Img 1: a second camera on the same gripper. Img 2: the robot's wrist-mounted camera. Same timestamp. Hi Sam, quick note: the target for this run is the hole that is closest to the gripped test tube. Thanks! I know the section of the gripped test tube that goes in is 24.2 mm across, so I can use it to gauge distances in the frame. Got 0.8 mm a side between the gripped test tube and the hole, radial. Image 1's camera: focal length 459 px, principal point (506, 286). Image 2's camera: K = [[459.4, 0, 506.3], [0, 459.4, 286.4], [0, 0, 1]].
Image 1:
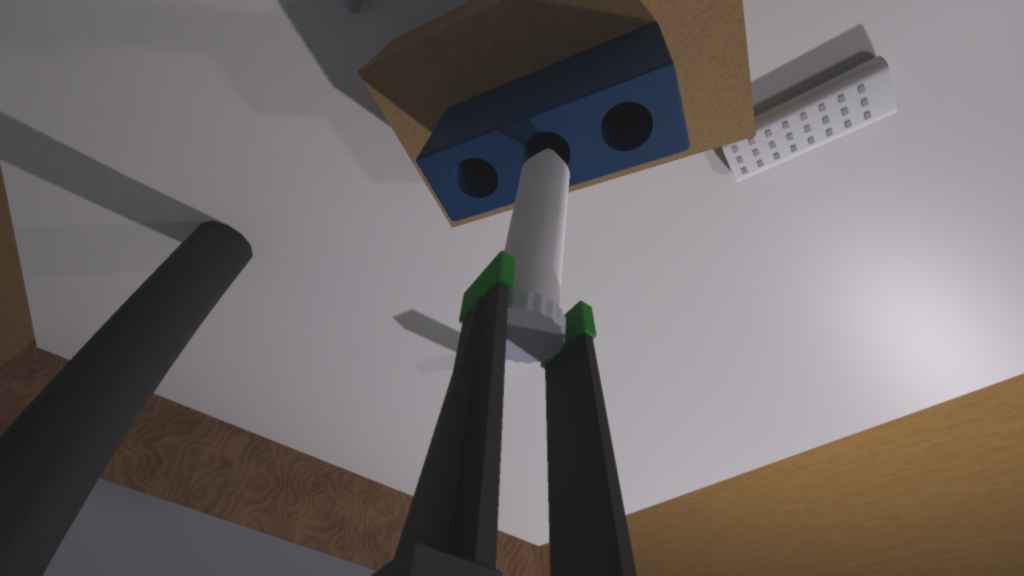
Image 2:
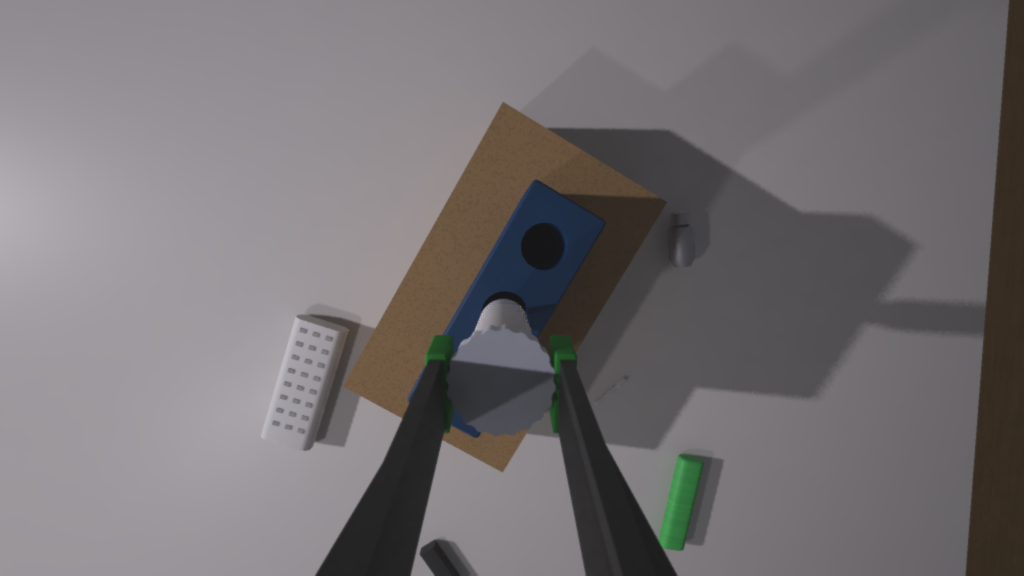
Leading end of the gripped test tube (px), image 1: (548, 153)
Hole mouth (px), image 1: (546, 154)
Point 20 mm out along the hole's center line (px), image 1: (543, 172)
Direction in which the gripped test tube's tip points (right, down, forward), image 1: [0.14, -0.70, 0.70]
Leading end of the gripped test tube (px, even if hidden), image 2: (503, 316)
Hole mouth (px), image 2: (504, 314)
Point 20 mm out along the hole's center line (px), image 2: (505, 321)
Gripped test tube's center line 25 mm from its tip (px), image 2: (503, 324)
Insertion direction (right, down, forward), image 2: [-0.03, -0.11, 0.99]
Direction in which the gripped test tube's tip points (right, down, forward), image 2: [0.00, -0.08, 1.00]
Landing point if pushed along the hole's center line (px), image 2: (503, 316)
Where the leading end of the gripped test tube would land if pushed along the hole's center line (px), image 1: (548, 153)

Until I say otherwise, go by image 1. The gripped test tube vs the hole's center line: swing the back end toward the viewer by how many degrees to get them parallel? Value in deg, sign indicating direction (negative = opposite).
2.4

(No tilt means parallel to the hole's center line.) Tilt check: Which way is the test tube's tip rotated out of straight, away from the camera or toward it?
The tip is rotated 2.4° toward the camera.

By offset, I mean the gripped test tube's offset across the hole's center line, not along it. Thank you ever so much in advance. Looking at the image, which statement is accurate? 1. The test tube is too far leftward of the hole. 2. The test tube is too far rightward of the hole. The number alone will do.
2

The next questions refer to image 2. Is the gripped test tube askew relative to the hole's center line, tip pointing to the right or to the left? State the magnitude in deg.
1.5° right

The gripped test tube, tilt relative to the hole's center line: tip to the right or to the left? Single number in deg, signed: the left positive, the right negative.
-1.5

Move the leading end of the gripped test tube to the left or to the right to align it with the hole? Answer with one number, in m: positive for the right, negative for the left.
0.0004

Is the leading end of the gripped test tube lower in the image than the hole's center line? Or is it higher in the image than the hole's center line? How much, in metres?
0.0013 m lower

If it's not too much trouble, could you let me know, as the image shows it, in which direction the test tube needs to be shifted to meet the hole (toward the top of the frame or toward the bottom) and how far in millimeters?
Toward the top of the frame, 1.3 mm
